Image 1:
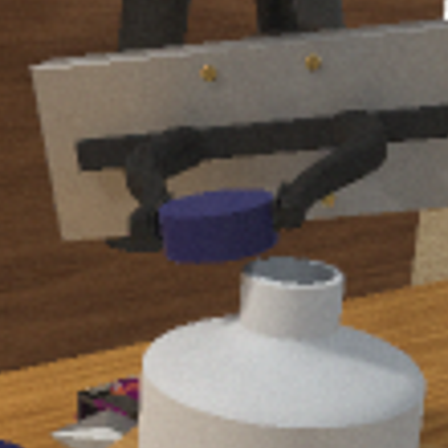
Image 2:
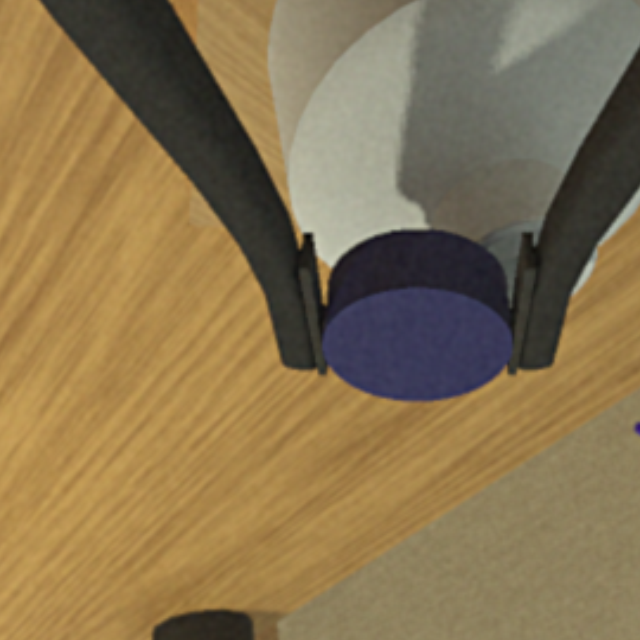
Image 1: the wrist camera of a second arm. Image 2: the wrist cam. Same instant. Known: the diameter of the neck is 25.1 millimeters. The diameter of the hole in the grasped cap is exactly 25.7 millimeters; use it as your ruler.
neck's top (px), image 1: (293, 271)
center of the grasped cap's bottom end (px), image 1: (222, 247)
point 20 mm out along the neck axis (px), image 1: (301, 191)
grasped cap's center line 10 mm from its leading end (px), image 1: (216, 208)
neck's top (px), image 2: (523, 275)
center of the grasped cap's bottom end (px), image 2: (417, 292)
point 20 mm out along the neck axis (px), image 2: (559, 373)
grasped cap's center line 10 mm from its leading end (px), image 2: (417, 343)
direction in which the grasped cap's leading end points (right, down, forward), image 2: [0.01, -0.86, 0.51]
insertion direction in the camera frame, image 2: [-0.19, -0.84, 0.51]
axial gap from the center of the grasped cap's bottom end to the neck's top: 2.9 mm
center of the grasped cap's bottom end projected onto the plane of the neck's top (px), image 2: (413, 278)
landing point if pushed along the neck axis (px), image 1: (221, 258)
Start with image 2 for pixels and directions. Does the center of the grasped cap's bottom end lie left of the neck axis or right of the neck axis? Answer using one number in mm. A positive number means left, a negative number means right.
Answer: +16.9
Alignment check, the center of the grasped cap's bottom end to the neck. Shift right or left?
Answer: right
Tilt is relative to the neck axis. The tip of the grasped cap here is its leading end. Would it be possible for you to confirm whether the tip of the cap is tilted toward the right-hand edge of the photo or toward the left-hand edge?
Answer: It is tilted toward the right-hand edge.
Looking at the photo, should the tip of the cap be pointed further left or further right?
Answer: It should be pointed further left.
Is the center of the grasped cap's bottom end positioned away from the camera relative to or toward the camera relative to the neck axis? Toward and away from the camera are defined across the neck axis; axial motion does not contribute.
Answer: toward
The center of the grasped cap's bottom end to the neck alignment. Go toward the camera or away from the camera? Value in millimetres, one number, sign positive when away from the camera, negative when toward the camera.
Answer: +8.2
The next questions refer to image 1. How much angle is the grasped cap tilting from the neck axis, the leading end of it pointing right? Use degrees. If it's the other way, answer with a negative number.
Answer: +12
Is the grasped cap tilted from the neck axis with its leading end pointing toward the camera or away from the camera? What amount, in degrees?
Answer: 1° toward
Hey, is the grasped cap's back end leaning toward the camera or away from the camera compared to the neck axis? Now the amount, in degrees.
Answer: 1° away
